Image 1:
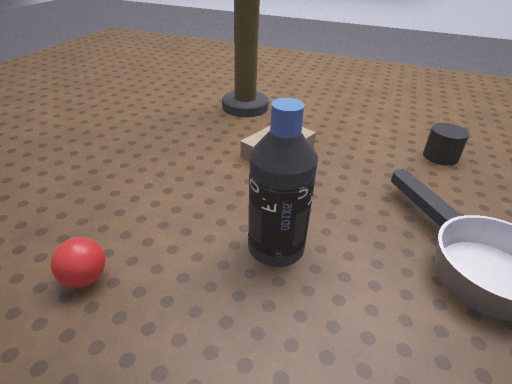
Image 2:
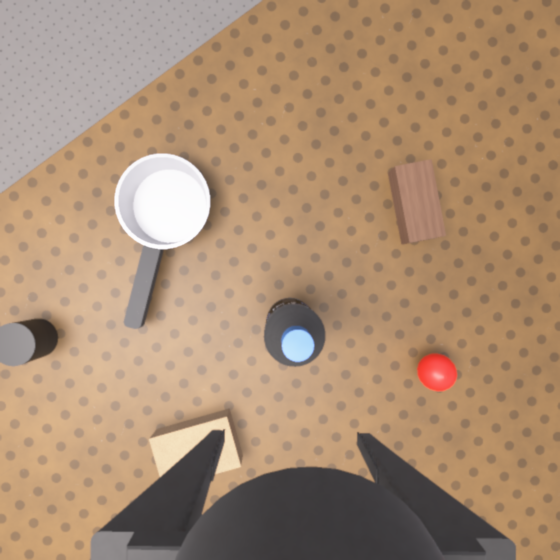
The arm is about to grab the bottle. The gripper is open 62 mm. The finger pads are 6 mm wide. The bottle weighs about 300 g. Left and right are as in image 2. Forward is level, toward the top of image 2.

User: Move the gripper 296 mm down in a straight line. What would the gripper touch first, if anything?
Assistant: The bottle
